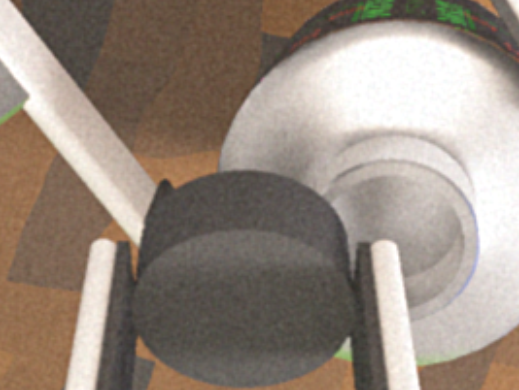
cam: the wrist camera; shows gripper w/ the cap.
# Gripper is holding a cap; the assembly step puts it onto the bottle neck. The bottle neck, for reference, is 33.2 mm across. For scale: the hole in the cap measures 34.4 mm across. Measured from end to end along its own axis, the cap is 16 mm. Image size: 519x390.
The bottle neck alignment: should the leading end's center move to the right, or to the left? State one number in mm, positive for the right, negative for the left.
25.8
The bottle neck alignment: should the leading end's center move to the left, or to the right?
right
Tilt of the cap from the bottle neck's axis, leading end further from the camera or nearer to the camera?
nearer
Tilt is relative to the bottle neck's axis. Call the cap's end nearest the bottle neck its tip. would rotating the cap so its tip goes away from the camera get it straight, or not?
yes
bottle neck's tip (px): (390, 245)
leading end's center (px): (243, 252)
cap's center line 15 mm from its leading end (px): (243, 310)
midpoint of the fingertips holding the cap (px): (243, 284)
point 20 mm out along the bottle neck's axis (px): (387, 286)
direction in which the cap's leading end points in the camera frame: [0.02, -0.69, 0.73]
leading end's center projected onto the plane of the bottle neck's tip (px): (251, 235)
